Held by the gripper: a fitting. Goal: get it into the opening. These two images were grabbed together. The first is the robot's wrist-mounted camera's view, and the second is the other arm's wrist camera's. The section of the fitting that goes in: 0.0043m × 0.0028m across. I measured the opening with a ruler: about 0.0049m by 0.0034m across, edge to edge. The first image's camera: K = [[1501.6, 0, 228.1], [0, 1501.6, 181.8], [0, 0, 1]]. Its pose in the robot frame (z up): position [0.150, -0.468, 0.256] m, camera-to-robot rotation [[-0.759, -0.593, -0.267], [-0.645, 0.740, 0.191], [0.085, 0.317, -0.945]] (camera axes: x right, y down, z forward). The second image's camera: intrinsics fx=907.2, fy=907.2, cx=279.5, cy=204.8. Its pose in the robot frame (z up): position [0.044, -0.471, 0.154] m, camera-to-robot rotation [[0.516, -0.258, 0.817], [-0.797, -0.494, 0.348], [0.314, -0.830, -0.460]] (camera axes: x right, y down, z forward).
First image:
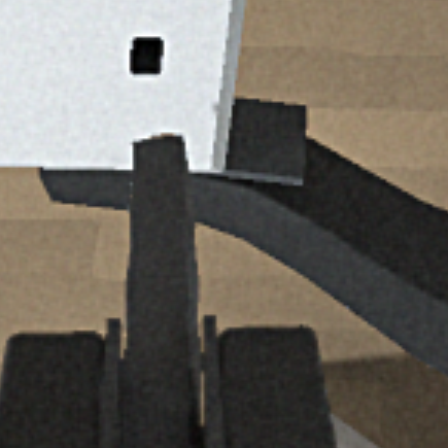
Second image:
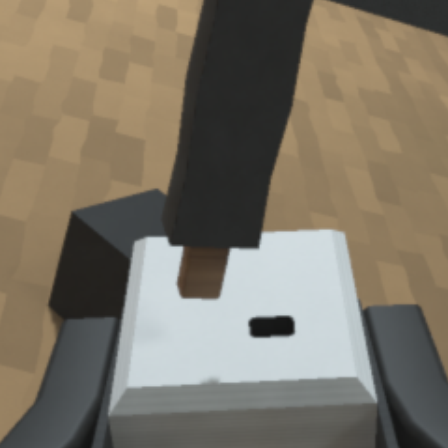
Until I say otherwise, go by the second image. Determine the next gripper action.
Tilt the fitting's rear end 13° to the left and 4° toward the viewer, pivoting on its leading end. Roll it 13° clockwise, as seen from its rear end. Move the fitting 7.6 mm to the right and 1.9 mm away from the viewer. Then slide it straight in.
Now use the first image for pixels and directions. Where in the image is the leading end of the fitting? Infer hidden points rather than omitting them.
[164, 150]
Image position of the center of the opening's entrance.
[146, 56]
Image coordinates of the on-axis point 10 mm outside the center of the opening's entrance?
[152, 109]
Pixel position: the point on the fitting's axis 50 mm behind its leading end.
[164, 404]
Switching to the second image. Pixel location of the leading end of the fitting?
[197, 291]
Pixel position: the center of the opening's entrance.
[271, 326]
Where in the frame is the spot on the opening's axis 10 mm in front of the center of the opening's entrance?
[269, 252]
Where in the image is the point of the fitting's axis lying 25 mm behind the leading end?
[244, 64]
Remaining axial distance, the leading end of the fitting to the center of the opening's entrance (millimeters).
6.9 mm
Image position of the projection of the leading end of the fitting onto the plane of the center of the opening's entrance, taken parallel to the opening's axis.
[202, 342]
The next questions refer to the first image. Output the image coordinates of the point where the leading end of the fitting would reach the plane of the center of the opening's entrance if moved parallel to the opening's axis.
[160, 113]
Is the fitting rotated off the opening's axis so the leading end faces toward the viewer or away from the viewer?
Away
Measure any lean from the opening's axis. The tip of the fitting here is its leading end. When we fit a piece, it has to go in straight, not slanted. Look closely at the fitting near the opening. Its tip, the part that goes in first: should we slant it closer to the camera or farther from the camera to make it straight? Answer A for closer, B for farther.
A
